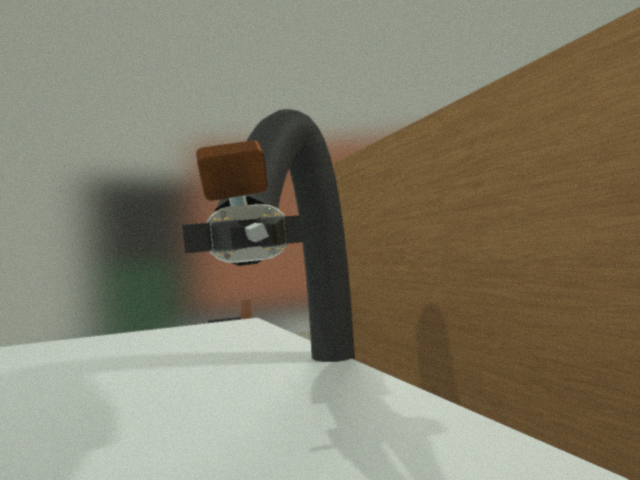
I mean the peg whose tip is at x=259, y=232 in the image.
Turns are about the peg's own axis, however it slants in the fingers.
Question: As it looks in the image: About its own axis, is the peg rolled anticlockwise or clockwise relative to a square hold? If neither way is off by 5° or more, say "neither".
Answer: Anticlockwise
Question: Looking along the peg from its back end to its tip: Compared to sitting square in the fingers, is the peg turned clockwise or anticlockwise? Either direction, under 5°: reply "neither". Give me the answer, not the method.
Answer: Clockwise
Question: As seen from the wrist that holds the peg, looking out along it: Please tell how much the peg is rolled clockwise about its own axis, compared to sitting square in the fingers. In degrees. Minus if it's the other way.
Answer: 19
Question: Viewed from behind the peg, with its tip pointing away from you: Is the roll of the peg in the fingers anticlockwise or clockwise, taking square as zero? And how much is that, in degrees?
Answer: Clockwise, 19°
